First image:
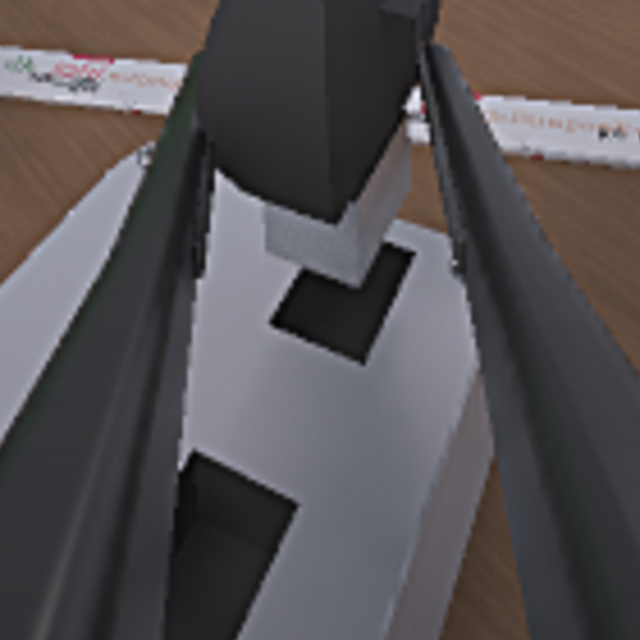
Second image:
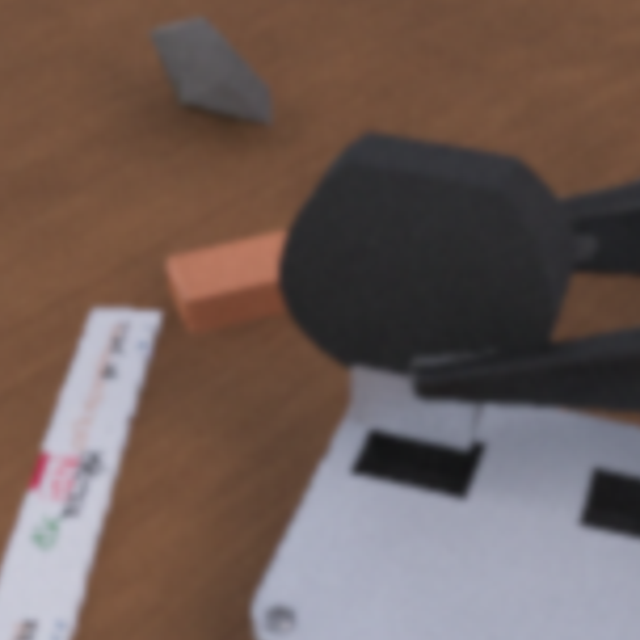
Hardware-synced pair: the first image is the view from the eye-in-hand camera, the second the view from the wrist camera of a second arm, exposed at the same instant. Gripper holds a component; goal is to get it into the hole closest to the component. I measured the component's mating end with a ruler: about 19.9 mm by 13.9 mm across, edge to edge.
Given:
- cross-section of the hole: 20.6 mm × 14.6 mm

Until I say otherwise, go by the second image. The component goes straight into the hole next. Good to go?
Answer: Yes. It's lined up and straight, so push it straight in.
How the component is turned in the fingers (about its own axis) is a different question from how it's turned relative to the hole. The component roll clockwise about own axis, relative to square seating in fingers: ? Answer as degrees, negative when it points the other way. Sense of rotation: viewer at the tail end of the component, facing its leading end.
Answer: 26.5
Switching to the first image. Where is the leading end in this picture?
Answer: (342,220)
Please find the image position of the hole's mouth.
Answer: (345,286)
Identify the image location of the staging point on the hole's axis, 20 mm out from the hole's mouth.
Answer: (339,162)
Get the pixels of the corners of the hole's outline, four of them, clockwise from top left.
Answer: (328,221), (417,252), (364,365), (266,324)
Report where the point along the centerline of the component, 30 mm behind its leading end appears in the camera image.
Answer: (332,28)
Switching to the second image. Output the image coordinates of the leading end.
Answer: (421,411)
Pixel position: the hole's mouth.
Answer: (419,458)
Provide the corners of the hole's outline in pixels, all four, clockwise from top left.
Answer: (374,418), (487,443), (466,500), (348,473)
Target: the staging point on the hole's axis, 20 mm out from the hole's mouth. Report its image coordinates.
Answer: (423,368)
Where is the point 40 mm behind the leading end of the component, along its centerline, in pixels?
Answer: (431,206)
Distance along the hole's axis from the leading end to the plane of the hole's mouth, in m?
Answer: 0.0108 m
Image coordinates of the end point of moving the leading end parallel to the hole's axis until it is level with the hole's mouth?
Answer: (419,458)
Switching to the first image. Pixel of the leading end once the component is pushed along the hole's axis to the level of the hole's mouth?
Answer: (344,287)
